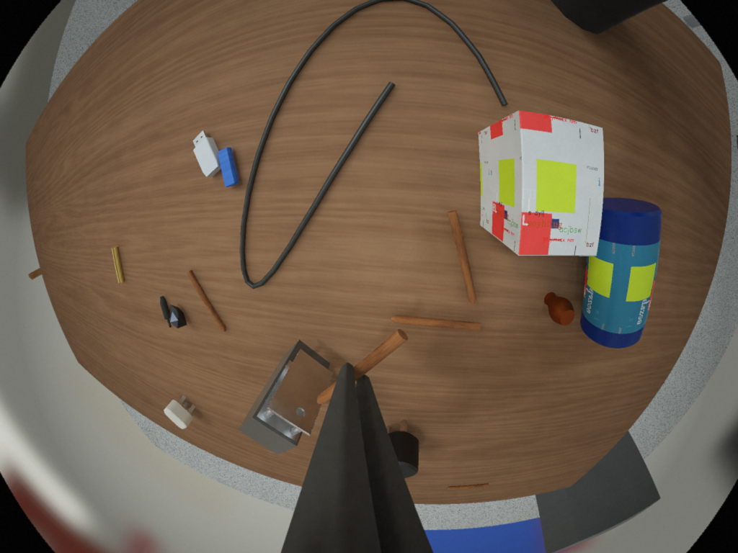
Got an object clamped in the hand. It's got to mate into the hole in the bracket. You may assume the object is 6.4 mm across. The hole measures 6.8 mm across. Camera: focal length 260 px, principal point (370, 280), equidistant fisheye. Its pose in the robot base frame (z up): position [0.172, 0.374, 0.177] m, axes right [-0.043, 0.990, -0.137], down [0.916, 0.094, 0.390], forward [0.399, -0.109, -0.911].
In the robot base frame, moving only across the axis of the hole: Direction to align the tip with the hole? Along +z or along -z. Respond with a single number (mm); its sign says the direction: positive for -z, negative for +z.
1

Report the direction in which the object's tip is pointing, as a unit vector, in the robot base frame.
[0.79, -0.61, 0.02]

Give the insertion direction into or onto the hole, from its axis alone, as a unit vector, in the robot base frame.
[0.78, -0.63, 0.00]

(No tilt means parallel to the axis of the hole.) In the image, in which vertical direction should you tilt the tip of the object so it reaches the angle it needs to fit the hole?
Up

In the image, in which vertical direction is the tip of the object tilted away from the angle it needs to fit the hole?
Down

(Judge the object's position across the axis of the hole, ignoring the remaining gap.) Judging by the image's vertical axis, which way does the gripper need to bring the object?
Up

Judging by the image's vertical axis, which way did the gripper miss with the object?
Down

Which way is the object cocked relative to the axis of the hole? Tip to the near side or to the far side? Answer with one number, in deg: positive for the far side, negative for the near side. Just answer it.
0

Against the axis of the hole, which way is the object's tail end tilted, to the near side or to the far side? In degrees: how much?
0 deg
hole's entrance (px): (300, 412)
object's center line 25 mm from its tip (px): (342, 383)
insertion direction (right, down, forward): [-0.65, 0.66, 0.38]
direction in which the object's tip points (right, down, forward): [-0.64, 0.68, 0.37]
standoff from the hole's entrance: 22 mm
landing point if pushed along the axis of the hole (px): (301, 413)
